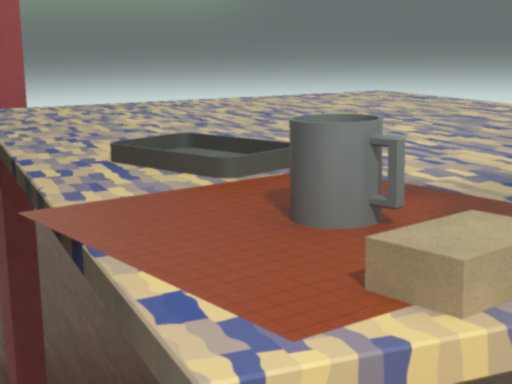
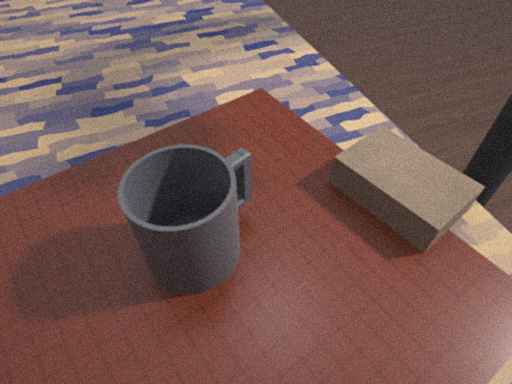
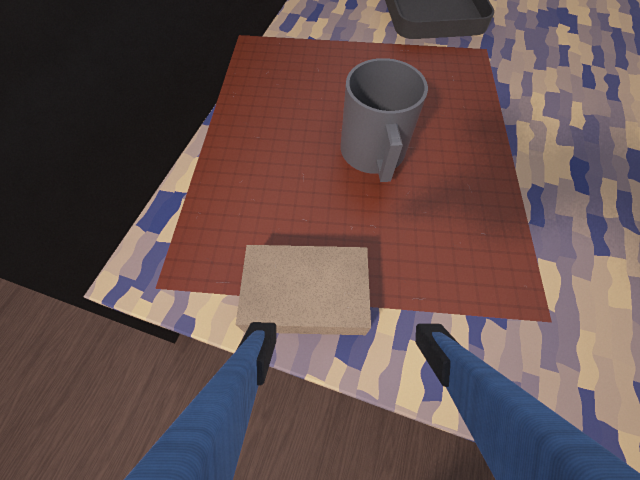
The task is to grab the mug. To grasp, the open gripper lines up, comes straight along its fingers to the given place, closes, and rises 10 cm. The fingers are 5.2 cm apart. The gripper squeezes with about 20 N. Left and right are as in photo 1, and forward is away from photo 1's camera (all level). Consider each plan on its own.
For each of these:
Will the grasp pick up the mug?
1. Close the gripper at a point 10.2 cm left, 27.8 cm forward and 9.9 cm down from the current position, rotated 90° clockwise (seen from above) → No
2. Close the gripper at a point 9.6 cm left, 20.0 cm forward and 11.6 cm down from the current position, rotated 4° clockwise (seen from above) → Yes
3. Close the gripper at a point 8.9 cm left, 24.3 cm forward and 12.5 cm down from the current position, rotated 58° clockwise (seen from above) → Yes
